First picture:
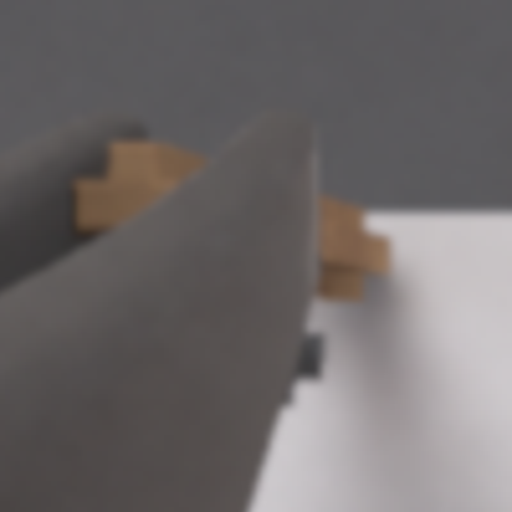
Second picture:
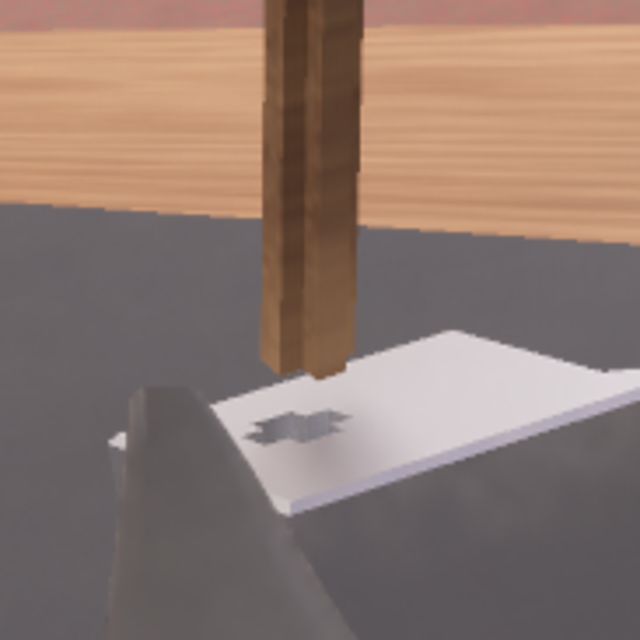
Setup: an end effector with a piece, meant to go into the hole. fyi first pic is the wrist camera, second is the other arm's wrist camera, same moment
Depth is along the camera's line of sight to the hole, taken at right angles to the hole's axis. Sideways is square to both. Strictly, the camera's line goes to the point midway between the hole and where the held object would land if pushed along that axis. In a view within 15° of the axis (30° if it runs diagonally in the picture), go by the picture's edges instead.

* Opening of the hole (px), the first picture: x=273, y=356
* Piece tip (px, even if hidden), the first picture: x=347, y=255
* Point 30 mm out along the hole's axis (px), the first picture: x=196, y=241
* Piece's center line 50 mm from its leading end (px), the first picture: x=211, y=225
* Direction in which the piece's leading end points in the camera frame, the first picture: [0.00, 0.09, 1.00]
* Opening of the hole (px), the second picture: x=296, y=427
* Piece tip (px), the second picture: x=307, y=359
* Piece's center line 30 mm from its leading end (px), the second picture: x=312, y=74
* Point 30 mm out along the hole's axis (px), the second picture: x=248, y=110
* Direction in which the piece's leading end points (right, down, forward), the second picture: [0.00, 0.84, 0.54]
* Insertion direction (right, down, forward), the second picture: [0.15, 0.95, 0.29]
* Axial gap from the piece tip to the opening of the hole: 3 mm
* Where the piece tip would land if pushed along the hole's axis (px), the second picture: x=312, y=391
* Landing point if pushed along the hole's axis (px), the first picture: x=353, y=267
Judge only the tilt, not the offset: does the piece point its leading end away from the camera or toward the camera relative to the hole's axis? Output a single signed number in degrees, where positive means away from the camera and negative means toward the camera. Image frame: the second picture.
16
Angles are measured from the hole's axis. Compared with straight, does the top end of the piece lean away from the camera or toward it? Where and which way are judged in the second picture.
toward
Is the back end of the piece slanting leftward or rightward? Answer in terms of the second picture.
It slants rightward.
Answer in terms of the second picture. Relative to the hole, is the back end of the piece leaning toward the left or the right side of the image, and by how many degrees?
Toward the right side, 8 degrees
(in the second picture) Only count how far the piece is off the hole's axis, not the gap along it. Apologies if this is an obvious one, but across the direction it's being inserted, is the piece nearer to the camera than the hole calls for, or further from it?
further
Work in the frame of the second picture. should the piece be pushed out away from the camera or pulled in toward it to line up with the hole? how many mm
pulled in toward the camera, 11 mm
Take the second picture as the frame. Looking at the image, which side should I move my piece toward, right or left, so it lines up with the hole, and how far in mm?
Left, 2 mm
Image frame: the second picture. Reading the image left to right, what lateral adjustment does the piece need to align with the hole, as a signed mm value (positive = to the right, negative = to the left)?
-2 mm
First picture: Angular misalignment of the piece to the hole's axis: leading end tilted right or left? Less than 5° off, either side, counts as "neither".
Right
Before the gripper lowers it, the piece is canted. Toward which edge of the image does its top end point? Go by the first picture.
Left
